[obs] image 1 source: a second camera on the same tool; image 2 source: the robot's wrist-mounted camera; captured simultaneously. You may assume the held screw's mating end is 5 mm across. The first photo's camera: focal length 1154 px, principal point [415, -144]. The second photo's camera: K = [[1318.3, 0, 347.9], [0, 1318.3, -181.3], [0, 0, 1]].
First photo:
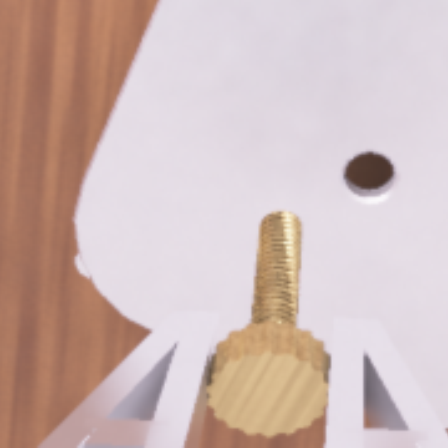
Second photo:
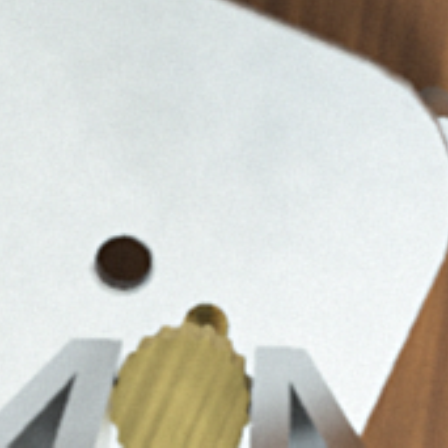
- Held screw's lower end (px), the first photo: [281, 225]
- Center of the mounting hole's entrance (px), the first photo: [369, 177]
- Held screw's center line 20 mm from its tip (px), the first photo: [270, 375]
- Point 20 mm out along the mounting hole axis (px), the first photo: [369, 276]
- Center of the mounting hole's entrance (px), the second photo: [122, 264]
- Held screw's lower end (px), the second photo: [205, 326]
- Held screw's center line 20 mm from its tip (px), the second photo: [183, 397]
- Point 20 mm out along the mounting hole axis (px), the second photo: [91, 362]
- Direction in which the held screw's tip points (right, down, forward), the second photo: [-0.01, 0.08, 1.00]
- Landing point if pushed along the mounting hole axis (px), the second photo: [214, 272]
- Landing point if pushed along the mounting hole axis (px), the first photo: [288, 171]

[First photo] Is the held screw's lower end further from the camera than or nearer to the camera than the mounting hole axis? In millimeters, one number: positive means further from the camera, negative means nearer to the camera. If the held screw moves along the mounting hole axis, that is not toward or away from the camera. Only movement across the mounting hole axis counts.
-0.2

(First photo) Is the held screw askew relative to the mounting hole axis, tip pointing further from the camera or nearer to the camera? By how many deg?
Nearer, 12 degrees

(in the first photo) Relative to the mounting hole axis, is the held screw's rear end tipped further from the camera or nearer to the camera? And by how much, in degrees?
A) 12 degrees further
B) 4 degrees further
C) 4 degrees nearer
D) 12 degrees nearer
A

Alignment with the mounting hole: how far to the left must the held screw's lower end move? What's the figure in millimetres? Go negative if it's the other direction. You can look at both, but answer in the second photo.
10.0
